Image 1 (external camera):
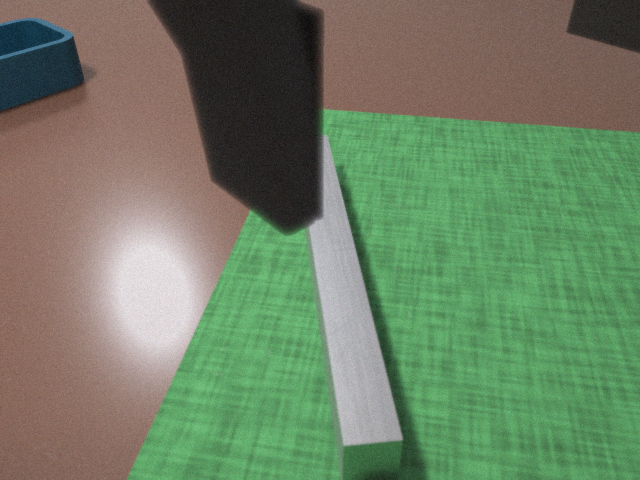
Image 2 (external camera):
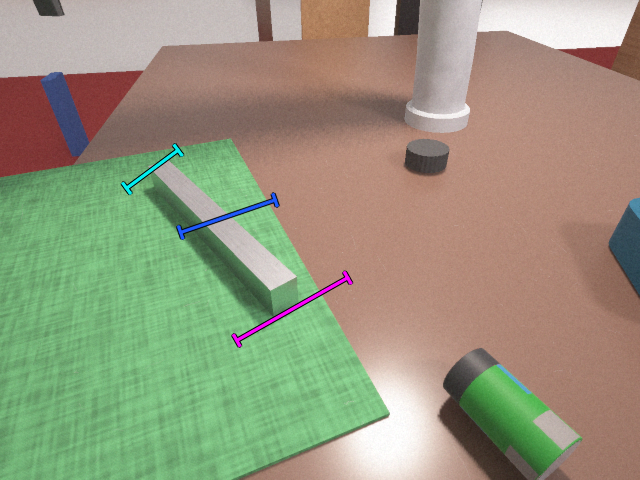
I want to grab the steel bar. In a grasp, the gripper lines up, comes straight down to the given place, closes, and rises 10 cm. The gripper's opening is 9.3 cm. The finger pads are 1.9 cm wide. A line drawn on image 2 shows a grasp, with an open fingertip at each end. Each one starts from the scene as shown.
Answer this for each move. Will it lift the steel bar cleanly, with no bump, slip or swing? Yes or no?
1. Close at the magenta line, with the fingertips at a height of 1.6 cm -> No
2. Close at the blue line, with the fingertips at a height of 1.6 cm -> Yes
